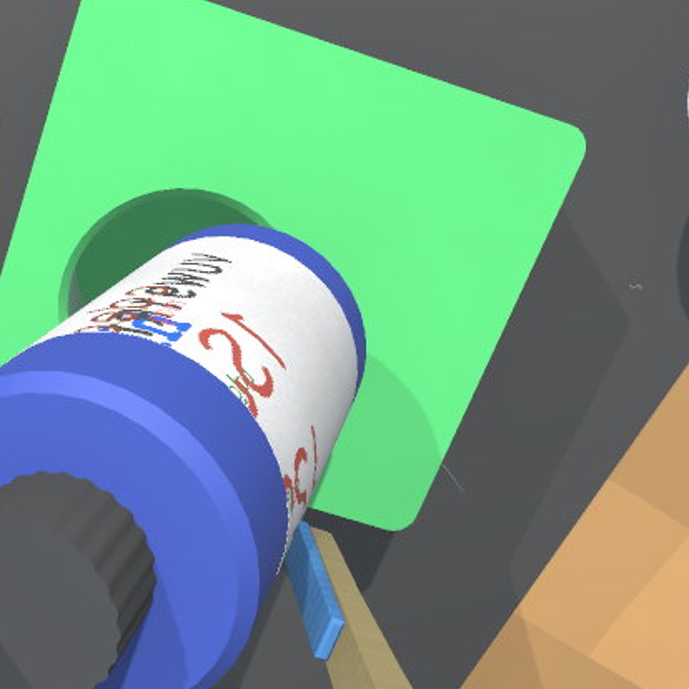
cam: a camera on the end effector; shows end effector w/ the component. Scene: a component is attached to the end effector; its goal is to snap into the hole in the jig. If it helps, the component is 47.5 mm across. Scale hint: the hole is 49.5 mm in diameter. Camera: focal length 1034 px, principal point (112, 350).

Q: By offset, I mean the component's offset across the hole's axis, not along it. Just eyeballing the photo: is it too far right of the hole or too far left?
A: It's too far right.

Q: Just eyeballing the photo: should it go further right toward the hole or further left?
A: It should go further left.

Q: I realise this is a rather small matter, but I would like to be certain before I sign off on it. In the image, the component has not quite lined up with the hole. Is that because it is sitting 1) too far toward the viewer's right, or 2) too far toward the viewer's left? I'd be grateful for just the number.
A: 1

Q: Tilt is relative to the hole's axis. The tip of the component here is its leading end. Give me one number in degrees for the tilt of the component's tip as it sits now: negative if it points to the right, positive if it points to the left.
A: -20°

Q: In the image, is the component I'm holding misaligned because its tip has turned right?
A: Yes

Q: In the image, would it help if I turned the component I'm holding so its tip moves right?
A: No
